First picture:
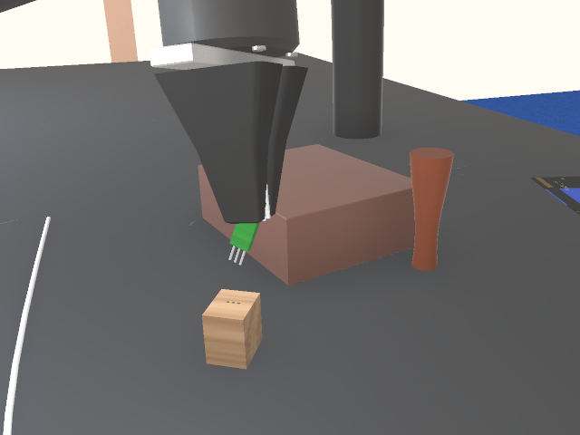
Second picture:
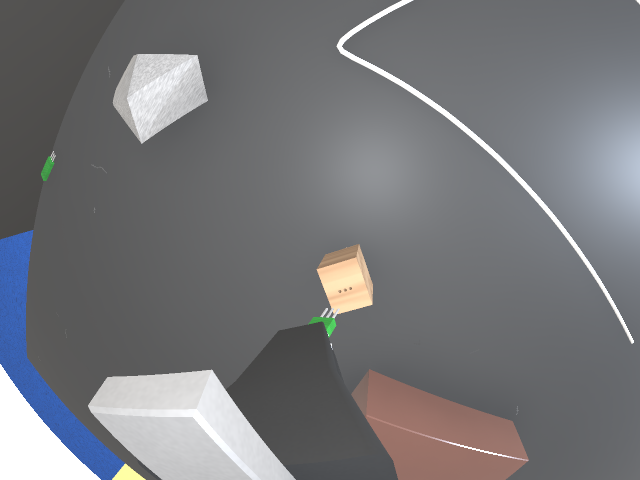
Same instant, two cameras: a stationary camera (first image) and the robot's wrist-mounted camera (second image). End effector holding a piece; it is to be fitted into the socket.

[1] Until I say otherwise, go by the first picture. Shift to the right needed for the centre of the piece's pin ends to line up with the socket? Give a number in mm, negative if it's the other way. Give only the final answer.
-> -1.8
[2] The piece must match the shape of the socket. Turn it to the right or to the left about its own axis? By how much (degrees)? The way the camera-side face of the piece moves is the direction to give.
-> right, 8 degrees
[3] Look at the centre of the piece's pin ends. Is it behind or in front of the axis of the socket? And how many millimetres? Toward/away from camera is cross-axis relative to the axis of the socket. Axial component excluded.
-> in front, 2.1 mm
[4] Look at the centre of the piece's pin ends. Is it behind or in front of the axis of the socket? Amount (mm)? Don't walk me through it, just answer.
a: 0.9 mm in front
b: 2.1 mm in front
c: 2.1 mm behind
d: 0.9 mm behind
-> b
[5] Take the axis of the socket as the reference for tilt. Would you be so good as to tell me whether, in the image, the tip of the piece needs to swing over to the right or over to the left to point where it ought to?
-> It needs to swing 20° over to the right.
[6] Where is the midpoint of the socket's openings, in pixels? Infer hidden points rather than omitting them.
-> (233,302)
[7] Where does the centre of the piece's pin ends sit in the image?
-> (234,262)
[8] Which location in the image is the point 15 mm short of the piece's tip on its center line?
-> (245,231)
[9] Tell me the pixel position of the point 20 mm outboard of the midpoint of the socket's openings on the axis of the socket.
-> (230,261)
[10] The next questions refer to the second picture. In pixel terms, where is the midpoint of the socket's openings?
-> (344,290)
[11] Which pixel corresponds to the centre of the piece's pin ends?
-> (332,308)
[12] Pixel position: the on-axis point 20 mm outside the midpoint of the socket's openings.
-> (340,309)
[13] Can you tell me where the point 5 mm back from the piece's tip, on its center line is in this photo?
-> (327,316)
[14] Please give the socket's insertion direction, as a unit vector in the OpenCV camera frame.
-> [0.16, -0.24, 0.96]
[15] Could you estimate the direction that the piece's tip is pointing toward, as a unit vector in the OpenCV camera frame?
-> [0.41, -0.44, 0.80]
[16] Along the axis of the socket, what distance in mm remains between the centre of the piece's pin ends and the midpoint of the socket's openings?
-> 20.8 mm
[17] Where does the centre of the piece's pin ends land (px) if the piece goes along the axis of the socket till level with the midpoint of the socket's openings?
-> (338,289)
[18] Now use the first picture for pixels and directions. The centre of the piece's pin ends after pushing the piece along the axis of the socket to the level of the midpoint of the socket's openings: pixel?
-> (237,304)
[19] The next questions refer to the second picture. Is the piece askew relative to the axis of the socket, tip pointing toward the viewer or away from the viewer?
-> toward
